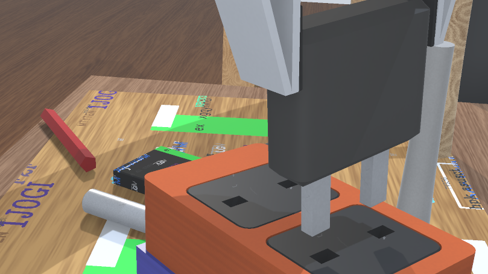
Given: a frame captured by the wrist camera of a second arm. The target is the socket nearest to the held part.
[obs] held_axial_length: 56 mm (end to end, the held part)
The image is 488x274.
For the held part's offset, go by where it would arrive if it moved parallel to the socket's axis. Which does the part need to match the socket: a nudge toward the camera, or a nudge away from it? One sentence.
It needs a nudge toward the camera.
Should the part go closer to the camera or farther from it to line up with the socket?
Closer
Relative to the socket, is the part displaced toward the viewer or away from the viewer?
Away from the viewer
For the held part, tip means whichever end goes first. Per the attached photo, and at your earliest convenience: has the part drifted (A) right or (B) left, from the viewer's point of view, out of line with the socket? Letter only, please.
B
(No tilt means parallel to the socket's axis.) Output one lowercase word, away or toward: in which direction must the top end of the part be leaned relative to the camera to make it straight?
away
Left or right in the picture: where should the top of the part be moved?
Right
